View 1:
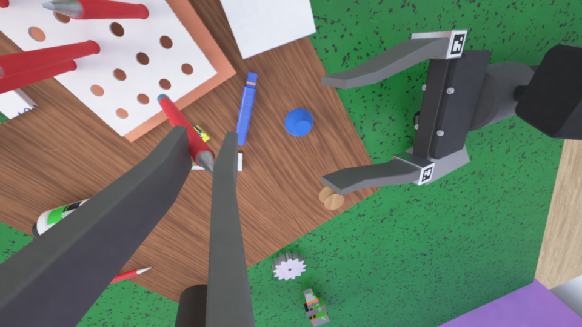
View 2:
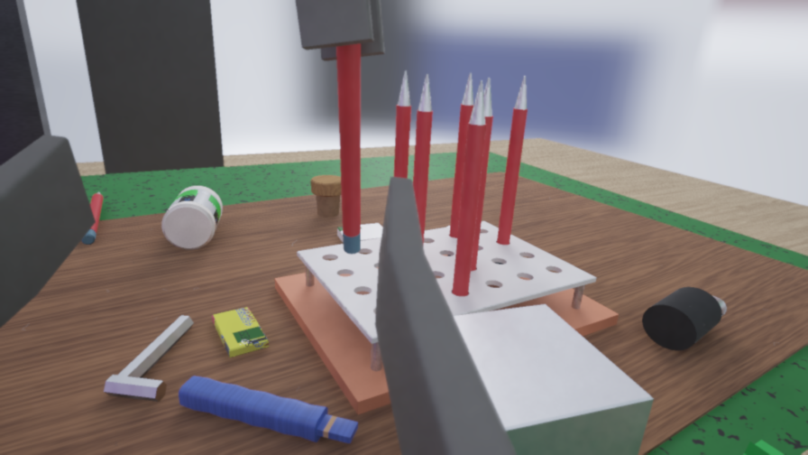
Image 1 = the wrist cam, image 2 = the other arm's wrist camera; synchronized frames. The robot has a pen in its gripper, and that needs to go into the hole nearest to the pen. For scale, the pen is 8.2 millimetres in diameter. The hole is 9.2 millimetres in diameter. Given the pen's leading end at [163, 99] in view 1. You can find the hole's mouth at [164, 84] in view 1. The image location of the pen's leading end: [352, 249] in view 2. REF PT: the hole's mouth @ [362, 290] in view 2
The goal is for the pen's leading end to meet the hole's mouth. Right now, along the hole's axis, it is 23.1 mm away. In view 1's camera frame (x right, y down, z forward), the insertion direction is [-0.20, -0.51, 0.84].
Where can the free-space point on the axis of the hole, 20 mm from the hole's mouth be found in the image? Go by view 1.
[158, 90]
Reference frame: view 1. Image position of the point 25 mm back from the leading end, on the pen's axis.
[169, 108]
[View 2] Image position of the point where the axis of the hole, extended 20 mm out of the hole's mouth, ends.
[363, 253]
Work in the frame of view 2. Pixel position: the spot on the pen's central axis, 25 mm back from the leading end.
[351, 209]
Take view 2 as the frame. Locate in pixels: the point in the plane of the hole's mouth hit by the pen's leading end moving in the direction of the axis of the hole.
[351, 292]
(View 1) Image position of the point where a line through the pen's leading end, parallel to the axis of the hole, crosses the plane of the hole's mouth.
[170, 91]
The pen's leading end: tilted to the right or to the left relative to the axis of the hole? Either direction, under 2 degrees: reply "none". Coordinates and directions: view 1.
left
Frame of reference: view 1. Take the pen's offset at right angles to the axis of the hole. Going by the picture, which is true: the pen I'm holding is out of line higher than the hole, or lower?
lower
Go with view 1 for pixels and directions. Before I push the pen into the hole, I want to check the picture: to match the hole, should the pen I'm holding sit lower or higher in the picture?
higher
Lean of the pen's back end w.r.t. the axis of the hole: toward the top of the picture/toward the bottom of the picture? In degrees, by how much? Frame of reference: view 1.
up, 1 degree
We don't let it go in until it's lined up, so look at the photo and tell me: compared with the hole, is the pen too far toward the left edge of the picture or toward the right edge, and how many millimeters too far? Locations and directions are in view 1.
Toward the right edge, 3 mm
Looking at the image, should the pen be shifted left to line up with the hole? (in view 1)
Yes
